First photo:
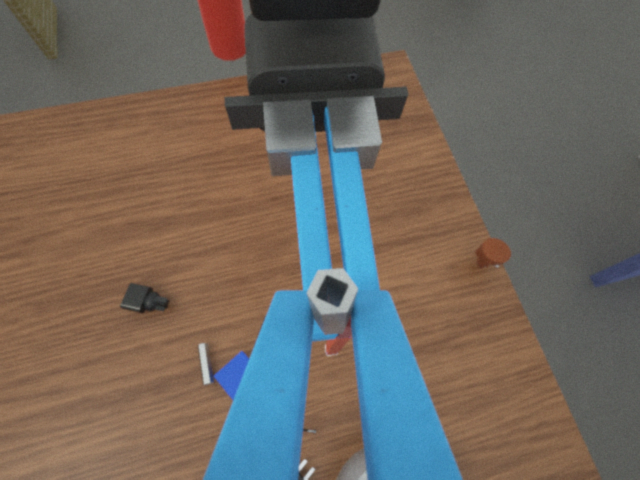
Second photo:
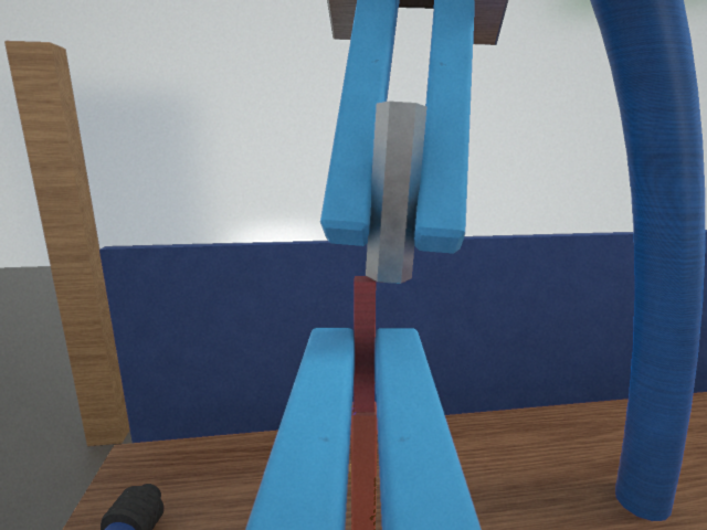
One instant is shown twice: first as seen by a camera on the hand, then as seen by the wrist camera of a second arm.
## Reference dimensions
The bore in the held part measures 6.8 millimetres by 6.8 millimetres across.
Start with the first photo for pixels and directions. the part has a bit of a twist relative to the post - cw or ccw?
cw
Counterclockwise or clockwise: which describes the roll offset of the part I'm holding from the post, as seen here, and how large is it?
Clockwise, 32°.
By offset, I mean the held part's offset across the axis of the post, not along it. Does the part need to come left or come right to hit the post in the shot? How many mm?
Right, 6.9 mm
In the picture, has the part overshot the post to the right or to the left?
It has overshot to the left.
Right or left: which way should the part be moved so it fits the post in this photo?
right
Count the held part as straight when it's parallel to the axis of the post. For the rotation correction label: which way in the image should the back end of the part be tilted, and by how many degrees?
Right, 3°
